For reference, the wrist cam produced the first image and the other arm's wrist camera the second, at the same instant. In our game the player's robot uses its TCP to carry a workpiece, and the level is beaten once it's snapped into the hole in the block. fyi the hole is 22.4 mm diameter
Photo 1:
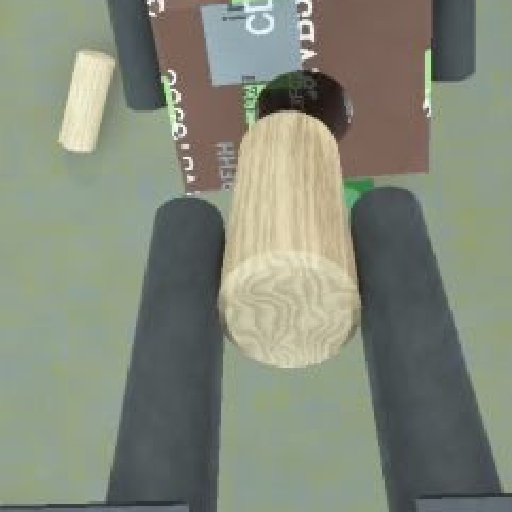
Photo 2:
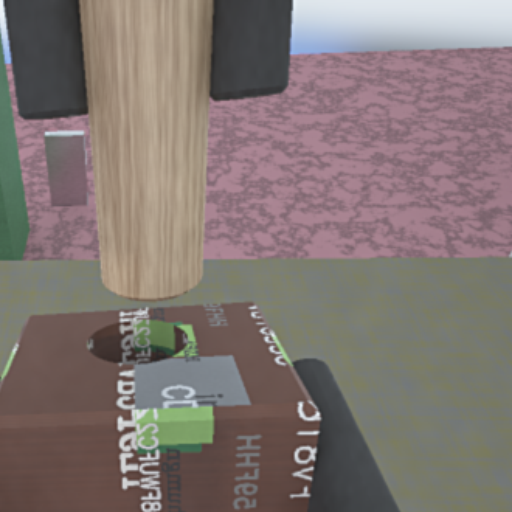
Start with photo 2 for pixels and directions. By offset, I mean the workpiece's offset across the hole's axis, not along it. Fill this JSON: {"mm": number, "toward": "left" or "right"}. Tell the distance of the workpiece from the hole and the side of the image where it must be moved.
{"mm": 3.7, "toward": "left"}
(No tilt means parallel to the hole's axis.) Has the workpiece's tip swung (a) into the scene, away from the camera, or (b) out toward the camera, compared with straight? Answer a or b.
a
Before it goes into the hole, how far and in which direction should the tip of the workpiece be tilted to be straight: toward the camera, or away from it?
7° toward the camera
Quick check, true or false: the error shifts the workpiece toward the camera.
False
